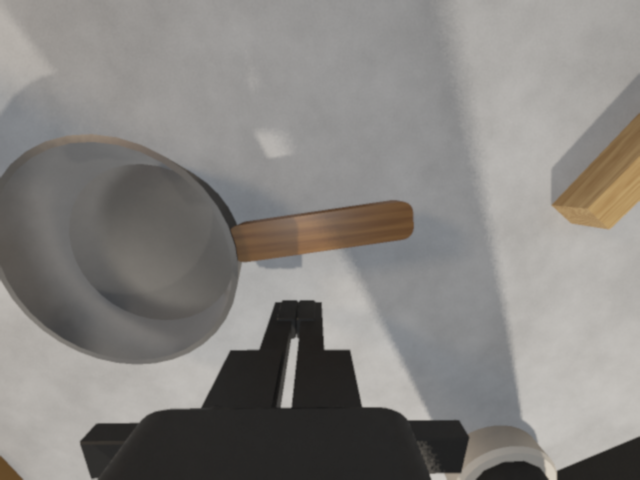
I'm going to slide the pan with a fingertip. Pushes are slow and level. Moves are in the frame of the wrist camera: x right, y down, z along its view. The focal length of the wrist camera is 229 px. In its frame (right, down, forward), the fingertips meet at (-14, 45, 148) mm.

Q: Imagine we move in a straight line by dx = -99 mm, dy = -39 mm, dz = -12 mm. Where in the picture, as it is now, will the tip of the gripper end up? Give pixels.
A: (130, 249)

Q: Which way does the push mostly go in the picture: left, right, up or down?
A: left

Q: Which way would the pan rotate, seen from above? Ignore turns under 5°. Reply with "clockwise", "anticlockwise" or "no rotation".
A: no rotation

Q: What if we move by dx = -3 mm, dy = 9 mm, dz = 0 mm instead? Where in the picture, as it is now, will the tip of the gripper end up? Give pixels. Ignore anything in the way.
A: (293, 323)

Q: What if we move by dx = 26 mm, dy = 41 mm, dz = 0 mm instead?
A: (338, 372)

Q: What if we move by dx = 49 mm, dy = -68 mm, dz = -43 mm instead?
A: (397, 189)

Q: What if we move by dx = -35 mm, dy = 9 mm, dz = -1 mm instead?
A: (244, 323)

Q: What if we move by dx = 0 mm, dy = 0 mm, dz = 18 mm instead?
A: (300, 301)

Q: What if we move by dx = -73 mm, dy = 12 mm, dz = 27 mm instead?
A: (206, 314)
